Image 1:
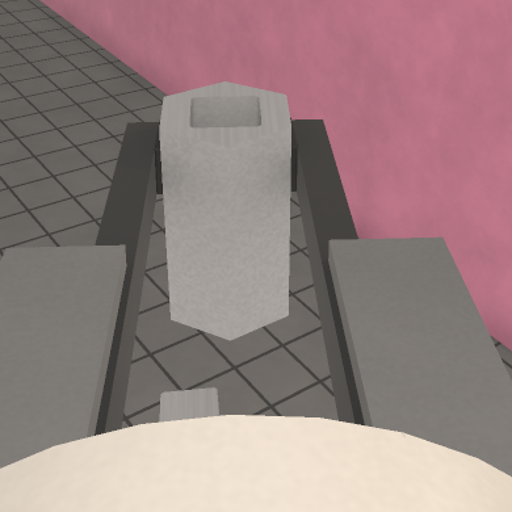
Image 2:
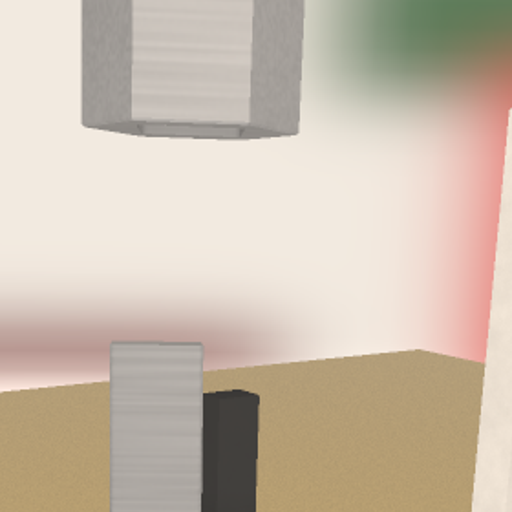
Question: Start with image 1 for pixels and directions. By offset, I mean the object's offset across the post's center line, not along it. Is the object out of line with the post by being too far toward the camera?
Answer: No
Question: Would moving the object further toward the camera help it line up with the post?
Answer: Yes
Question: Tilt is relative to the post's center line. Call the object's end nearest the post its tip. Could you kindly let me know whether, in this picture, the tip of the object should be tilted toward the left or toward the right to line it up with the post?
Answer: The tip should be tilted toward the right.
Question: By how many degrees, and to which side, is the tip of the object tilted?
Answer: 3° to the left
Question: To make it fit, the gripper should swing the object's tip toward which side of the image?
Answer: Right
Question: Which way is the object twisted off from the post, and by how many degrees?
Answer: Clockwise, 2°
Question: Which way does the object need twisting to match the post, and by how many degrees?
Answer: Counterclockwise, 2°
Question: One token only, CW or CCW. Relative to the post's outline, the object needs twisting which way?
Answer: CCW
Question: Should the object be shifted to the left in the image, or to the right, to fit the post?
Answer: It should be shifted to the left.
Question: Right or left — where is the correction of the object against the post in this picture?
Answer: Left
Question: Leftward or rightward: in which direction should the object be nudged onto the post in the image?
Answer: Leftward
